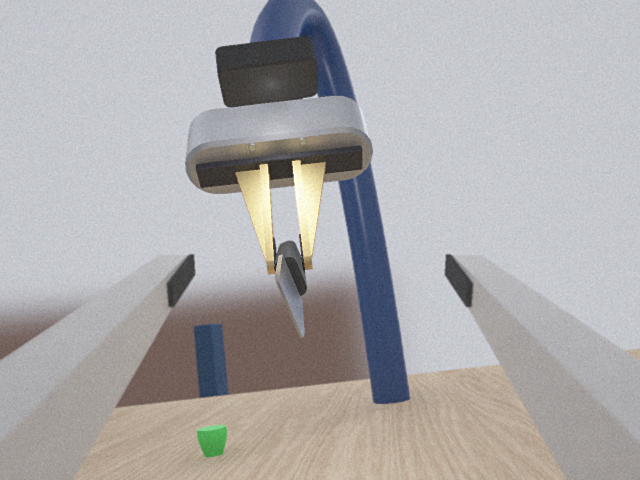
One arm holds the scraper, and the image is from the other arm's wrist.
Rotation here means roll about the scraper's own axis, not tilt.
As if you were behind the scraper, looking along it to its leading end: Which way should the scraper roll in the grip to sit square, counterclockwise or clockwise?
Counterclockwise
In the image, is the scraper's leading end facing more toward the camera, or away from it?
Toward
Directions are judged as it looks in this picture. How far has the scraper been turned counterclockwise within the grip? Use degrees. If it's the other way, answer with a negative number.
15.7
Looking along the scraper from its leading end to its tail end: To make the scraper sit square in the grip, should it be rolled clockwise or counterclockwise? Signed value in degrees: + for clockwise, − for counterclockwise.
15.7
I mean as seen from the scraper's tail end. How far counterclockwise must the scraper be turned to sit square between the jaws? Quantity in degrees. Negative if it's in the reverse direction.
15.7
